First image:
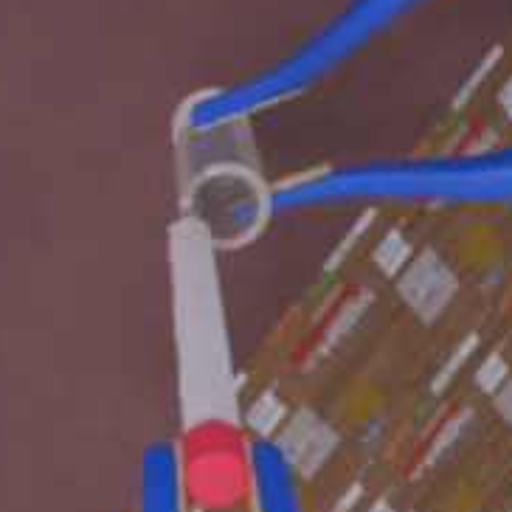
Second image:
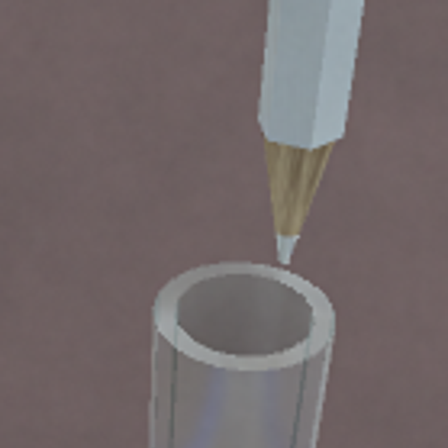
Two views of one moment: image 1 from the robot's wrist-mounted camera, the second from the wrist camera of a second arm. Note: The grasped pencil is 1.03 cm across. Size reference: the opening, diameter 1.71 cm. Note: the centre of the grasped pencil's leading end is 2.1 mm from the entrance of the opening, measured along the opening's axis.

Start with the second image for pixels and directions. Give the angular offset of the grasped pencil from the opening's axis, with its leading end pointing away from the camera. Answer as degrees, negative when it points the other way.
0
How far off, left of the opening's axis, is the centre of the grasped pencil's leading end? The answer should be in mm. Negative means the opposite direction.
-4.2
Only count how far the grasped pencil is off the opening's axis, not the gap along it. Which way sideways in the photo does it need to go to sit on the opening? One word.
left
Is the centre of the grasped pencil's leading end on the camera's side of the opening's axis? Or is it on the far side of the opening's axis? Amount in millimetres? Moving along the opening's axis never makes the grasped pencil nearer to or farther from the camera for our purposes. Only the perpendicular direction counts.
far side, 9.1 mm
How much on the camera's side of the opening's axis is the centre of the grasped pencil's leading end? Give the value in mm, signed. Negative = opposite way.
-9.1
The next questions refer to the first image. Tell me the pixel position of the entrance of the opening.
[225, 207]
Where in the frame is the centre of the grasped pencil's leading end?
[185, 205]
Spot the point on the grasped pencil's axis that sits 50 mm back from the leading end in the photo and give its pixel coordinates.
[196, 300]
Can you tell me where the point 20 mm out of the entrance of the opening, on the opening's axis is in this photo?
[231, 241]
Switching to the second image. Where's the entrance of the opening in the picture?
[244, 313]
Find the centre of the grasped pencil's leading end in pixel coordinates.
[283, 261]
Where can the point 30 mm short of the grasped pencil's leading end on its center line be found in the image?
[312, 29]
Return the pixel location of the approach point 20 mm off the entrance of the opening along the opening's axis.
[258, 166]
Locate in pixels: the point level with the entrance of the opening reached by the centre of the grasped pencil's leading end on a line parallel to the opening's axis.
[281, 275]
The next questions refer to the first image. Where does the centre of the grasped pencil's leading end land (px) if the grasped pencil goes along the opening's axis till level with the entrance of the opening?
[185, 202]
